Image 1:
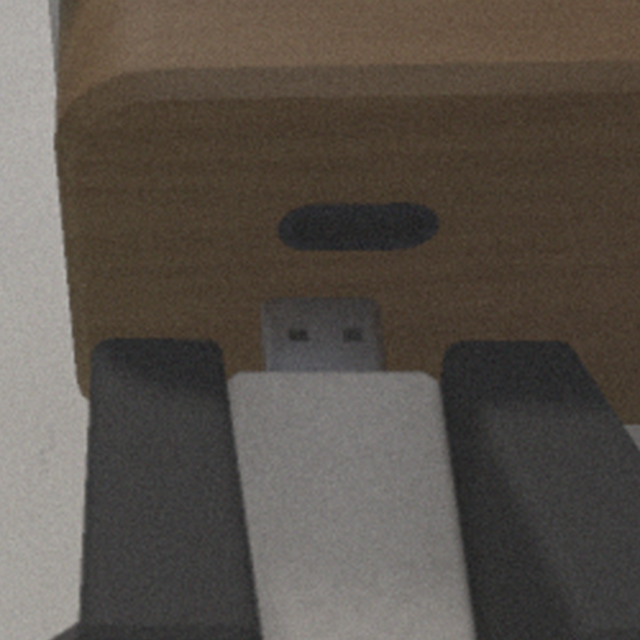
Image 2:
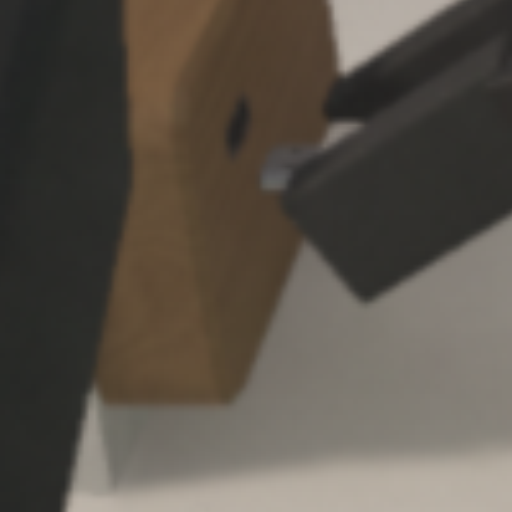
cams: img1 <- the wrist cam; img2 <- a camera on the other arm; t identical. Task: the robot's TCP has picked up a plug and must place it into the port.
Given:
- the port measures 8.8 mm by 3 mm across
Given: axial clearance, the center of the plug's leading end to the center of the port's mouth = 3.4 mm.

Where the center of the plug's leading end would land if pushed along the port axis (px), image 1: (316,265)
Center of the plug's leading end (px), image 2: (266,169)
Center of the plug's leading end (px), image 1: (319,305)
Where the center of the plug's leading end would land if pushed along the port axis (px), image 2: (238,169)
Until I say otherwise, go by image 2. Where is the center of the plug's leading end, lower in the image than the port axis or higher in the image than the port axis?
Lower
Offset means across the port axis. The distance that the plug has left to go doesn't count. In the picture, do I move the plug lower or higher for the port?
Move it higher in the picture.
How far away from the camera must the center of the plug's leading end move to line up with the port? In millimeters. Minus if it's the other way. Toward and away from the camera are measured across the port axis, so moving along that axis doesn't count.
0.1
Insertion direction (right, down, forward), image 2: [-0.98, 0.05, 0.21]
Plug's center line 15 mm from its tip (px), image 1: (337,498)
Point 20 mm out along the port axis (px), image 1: (387,487)
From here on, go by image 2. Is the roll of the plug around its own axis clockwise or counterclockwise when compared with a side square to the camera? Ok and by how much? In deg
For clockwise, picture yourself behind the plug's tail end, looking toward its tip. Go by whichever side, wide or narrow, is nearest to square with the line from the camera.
Hard to tell from this view: probably between 16 deg counterclockwise and 51 deg counterclockwise. I'd look again from closer, or from another side.
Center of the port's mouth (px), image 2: (238,126)
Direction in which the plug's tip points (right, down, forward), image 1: [0.01, -0.82, 0.57]
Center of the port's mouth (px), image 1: (357,227)
